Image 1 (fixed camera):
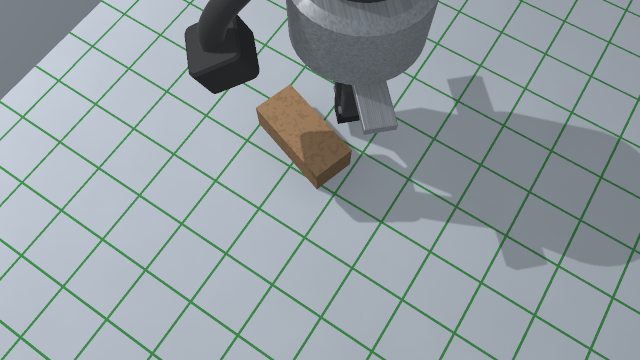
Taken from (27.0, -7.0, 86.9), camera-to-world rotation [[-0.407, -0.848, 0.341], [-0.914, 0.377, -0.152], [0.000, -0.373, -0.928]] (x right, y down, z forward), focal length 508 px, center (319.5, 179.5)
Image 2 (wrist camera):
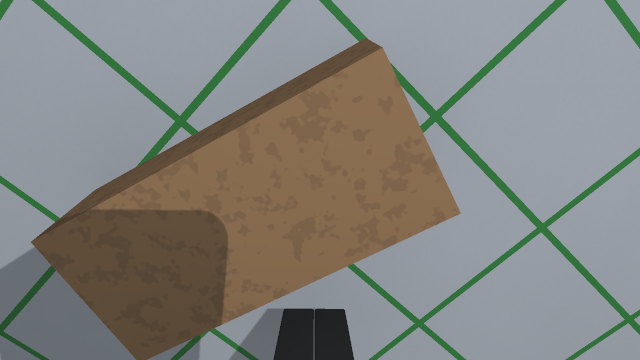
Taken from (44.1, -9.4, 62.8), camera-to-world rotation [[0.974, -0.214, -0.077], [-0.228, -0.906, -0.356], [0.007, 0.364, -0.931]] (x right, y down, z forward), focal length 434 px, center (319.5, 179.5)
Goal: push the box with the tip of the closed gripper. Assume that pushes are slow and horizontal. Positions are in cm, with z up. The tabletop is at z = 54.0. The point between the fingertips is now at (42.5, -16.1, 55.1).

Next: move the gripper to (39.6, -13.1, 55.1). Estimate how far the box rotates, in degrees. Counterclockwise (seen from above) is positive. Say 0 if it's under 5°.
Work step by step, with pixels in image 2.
The push goes from (314, 341) to (142, 255).
In image 2, it goes mostly left.
The center of mass is at (253, 200).
The push's line passes below the center of mass.
Pushing left, below the center of mass, turns it clockwise.
Answer: -35
